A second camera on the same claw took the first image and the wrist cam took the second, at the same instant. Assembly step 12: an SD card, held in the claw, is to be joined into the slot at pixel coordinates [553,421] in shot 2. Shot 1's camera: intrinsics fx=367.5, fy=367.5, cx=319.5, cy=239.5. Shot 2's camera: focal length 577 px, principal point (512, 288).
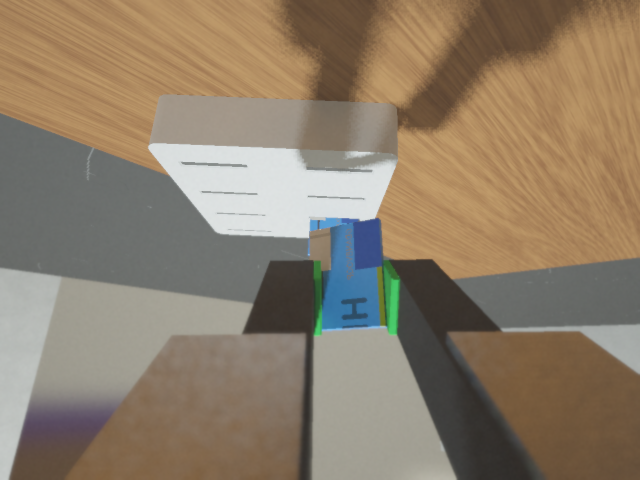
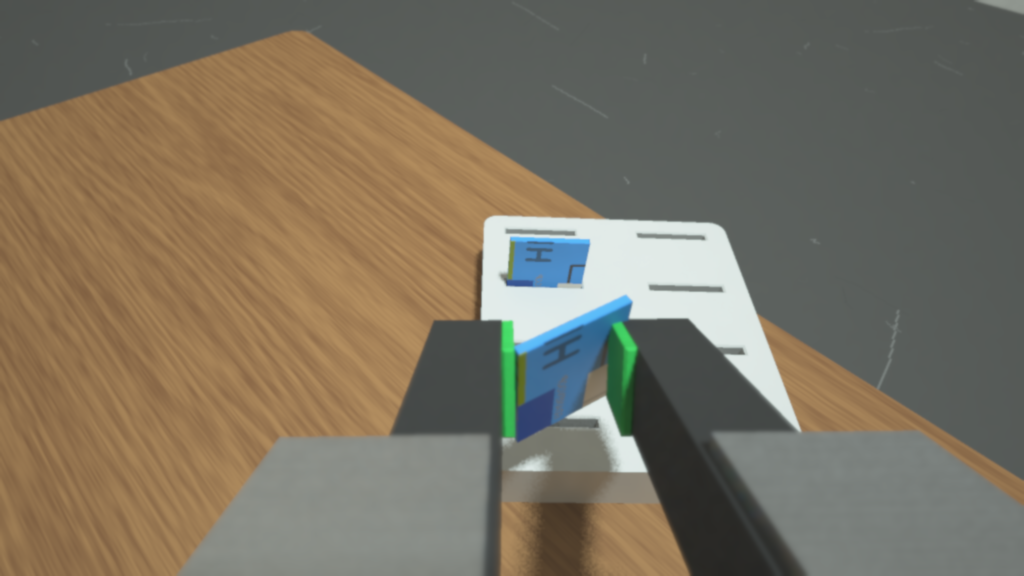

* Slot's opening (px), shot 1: (339, 170)
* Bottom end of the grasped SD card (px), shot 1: (343, 225)
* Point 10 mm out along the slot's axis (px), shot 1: (338, 195)
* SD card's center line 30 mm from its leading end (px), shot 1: (346, 322)
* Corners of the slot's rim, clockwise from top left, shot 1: (306, 167), (373, 170), (372, 174), (306, 171)
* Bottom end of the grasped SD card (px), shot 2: (562, 414)
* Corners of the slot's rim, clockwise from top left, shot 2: (506, 416), (598, 417), (599, 426), (506, 425)
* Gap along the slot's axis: 26.1 mm
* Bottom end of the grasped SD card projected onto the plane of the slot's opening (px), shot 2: (550, 466)
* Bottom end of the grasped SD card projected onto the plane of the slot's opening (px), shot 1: (345, 152)
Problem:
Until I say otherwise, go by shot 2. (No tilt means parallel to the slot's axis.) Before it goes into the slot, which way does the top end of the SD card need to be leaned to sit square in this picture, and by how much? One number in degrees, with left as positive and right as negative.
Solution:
-3°
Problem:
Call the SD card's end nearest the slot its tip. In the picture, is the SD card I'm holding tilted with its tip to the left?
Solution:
No
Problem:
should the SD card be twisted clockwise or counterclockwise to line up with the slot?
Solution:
clockwise
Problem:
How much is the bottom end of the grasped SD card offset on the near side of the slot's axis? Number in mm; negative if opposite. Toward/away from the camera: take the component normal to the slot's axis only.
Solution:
12.7
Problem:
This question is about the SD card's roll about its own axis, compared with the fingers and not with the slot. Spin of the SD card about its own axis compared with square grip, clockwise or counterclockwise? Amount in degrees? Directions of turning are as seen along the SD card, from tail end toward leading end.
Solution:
Counterclockwise, 29 deg
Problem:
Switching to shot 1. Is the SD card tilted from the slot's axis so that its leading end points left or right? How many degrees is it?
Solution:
Left, 3 deg
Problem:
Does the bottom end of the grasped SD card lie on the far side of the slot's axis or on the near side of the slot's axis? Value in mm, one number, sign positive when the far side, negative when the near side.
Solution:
-12.6
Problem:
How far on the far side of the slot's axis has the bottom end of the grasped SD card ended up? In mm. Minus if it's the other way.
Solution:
-12.6
